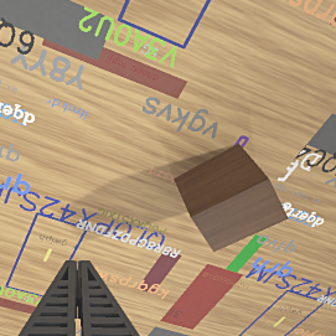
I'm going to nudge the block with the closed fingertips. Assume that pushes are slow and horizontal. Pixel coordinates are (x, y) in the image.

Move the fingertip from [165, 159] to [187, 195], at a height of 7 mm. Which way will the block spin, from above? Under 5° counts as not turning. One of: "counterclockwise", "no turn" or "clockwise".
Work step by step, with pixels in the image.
In the image, it goes mostly down.
The center of mass is at [226, 197]. Projected to the push's height, it's at [218, 184].
The push's line passes left of the center of mass.
Pushing down, left of the center of mass, turns it counterclockwise.
Answer: counterclockwise
